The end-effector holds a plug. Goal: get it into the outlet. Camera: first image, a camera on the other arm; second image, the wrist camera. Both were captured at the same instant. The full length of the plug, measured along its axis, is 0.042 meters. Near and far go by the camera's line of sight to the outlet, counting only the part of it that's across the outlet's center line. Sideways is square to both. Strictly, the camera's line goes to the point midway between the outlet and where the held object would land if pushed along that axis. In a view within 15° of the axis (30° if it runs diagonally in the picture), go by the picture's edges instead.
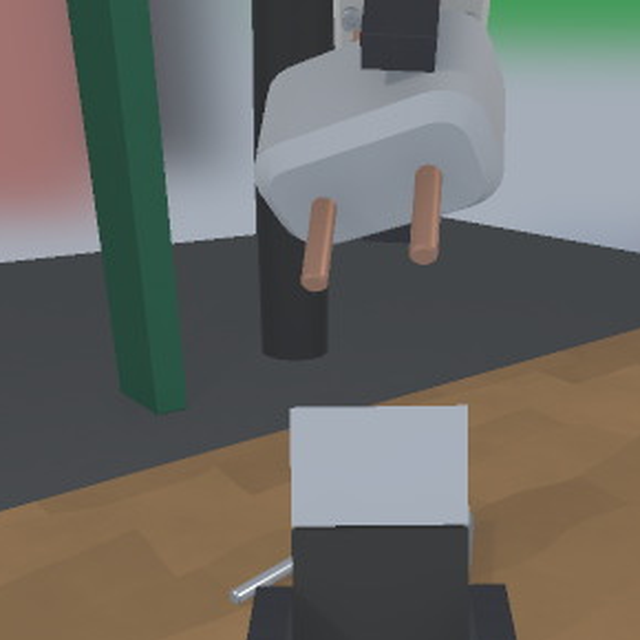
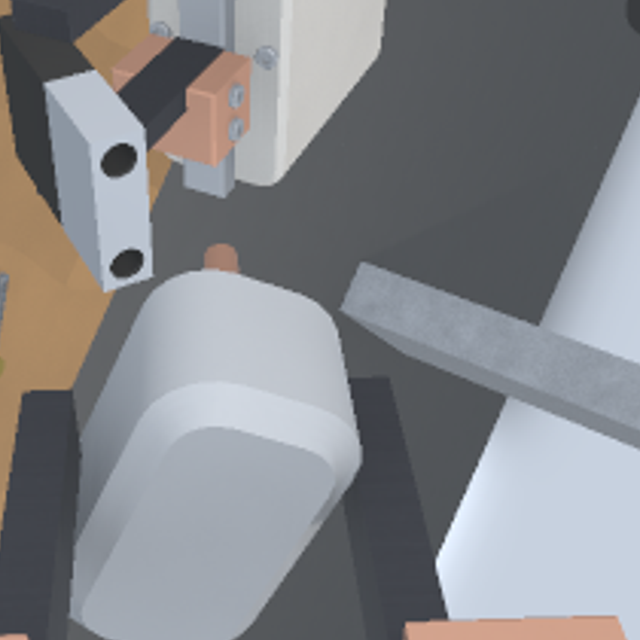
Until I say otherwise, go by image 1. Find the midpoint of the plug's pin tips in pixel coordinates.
(366, 271)

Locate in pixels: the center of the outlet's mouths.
(378, 410)

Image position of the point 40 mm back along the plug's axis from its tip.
(384, 94)

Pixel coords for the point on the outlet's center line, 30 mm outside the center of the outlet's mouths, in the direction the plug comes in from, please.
(376, 220)

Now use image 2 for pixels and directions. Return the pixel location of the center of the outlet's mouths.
(123, 214)

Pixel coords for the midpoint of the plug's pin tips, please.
(192, 309)

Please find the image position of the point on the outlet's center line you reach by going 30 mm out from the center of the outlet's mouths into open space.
(214, 340)

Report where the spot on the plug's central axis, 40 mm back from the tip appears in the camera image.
(200, 540)

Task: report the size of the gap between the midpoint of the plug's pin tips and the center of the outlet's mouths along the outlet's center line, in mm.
21.8 mm

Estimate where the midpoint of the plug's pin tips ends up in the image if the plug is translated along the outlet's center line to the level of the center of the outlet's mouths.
(129, 221)

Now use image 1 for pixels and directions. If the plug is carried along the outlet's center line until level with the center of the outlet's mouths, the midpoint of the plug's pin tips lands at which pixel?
(368, 409)

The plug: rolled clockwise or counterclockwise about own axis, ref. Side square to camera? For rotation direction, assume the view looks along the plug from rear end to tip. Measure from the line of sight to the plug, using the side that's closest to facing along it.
clockwise

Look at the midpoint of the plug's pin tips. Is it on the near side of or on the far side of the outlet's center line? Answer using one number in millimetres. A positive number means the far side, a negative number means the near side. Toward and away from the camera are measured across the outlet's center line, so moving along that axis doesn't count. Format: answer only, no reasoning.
-0.8

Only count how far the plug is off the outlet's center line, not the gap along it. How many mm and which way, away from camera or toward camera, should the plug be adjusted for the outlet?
0.8 mm away from the camera.

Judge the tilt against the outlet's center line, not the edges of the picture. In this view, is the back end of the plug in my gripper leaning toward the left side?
No

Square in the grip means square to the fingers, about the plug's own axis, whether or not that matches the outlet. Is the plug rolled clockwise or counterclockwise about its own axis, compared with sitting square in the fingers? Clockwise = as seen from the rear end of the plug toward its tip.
clockwise

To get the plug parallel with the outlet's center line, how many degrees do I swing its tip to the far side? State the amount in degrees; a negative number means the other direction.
25

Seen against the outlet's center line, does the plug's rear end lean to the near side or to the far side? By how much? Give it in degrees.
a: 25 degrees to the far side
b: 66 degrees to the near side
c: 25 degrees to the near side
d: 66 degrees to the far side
a

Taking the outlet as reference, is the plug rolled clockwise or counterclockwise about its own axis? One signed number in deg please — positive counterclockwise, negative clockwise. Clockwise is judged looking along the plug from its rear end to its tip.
-24

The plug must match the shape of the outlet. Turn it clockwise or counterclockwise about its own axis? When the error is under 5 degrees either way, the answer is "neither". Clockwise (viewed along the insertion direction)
counterclockwise

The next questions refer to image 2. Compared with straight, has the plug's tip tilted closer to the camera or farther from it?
Farther from the camera.
